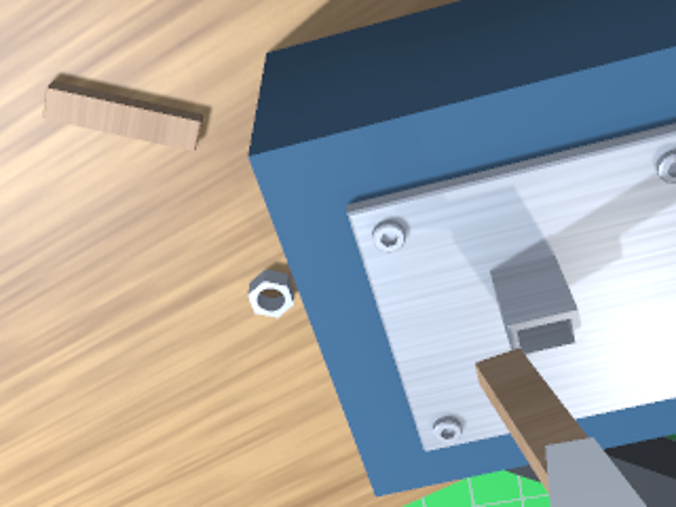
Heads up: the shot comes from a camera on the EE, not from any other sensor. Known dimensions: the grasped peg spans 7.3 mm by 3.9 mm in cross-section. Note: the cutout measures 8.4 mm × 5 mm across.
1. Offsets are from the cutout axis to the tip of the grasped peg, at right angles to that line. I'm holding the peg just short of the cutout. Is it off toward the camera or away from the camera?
It's off away from the camera.
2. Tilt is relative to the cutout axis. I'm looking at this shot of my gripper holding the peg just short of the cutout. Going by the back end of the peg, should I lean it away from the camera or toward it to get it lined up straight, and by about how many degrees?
Away from the camera, 6°
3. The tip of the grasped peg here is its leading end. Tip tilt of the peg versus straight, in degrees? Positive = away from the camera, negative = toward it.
+6°
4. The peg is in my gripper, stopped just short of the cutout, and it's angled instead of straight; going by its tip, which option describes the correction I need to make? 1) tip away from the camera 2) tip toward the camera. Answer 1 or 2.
2
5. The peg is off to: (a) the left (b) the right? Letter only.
a
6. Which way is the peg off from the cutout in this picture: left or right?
left
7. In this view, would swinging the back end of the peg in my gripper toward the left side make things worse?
No
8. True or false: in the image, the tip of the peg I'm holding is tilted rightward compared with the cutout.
False
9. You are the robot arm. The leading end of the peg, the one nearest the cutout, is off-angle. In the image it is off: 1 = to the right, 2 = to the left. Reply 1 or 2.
2
